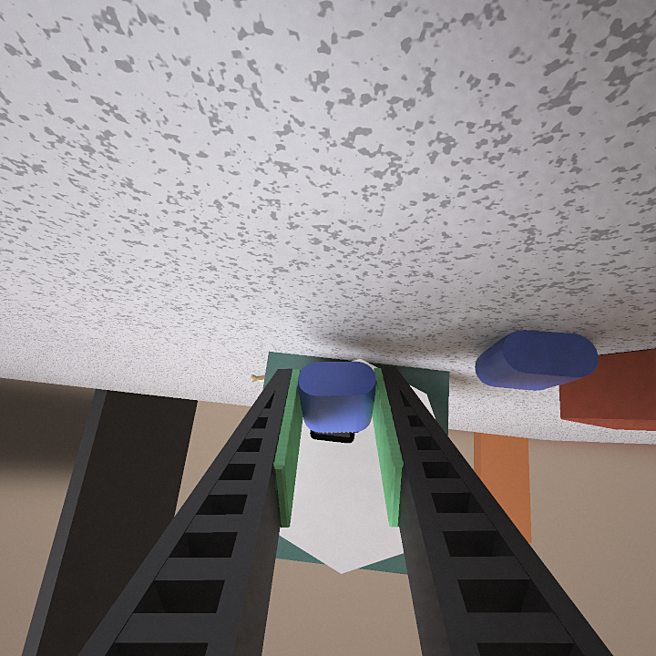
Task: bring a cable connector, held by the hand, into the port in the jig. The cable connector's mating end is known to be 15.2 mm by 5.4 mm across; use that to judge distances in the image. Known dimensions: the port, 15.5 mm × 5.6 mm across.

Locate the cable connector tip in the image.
(337,425)
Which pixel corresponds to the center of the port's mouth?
(332,433)
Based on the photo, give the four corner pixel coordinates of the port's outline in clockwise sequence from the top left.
(311,422), (355,427), (353,444), (309,438)
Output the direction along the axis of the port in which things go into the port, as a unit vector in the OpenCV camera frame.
[-0.01, 0.27, 0.96]
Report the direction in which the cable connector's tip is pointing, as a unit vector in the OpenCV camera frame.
[0.03, 0.62, 0.79]
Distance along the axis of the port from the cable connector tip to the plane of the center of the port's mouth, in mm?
Can't tell exactly from nearly end-on: roughly 6 to 20 mm. A side view would help.
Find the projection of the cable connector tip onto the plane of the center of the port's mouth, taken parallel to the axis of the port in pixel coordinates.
(336,425)
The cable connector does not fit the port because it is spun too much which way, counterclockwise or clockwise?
counterclockwise
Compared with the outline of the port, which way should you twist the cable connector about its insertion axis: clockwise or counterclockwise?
Twist it clockwise.
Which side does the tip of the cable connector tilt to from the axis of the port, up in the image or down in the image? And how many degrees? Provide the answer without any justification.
Down, 23°
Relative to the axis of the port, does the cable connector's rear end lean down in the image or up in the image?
Up
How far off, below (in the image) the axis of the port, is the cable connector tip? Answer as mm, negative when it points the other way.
-2.4
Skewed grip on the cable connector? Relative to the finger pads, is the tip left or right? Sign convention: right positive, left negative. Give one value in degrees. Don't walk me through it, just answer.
0
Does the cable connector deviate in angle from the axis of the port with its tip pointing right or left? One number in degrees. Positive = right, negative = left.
+2
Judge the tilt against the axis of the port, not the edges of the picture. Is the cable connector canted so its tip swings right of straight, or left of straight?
Right
